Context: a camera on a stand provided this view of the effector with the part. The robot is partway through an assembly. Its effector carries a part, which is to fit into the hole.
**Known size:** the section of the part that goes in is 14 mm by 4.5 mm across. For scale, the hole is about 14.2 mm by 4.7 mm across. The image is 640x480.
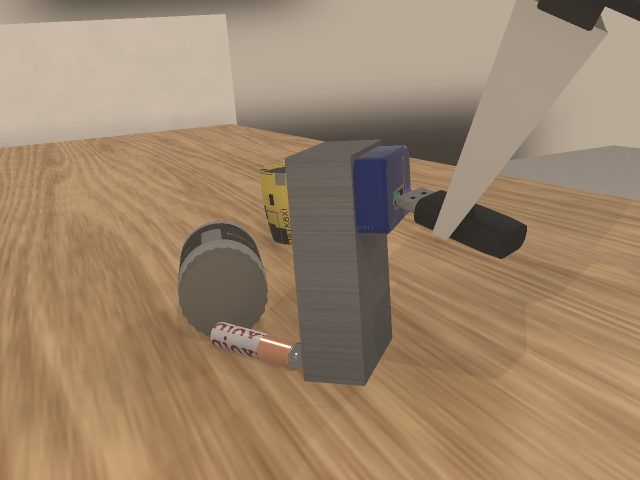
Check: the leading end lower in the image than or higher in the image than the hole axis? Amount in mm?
0.0 mm
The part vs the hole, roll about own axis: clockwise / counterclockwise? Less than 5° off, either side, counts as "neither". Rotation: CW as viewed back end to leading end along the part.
Counterclockwise
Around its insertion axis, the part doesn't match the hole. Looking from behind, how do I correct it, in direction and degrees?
Clockwise by 9°
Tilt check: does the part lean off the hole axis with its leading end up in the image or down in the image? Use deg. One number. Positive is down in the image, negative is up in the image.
-20
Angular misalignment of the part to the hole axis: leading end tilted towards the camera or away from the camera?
Away
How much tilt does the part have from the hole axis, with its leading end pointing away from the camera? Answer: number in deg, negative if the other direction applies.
+23
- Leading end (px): (408, 197)
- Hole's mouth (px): (398, 197)
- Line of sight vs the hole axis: 78°
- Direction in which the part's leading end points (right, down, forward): [-0.71, -0.37, 0.60]
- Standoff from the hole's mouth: 3.3 mm
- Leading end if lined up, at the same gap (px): (408, 197)
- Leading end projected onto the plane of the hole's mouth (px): (398, 197)
